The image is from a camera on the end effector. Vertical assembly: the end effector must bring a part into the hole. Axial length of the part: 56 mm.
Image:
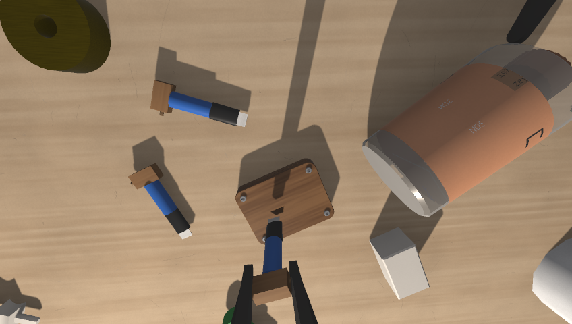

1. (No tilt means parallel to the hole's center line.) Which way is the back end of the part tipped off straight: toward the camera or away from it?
The back end is tipped away from the camera.

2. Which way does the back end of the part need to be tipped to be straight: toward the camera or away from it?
The back end needs to be tipped toward the camera.

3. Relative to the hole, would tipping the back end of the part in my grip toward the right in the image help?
Yes

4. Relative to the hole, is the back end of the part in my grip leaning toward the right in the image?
No

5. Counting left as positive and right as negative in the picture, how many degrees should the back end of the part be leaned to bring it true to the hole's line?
-3°

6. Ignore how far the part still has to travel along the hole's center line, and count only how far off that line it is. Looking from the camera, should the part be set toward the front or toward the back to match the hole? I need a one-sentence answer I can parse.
It should be set toward the front.

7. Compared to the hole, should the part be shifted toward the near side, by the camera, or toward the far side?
Toward the near side, 2.5 mm.

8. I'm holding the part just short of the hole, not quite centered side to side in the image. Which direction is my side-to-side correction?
Rightward.

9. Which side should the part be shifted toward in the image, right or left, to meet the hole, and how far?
Right, 2.8 mm

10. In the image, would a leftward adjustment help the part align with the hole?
No
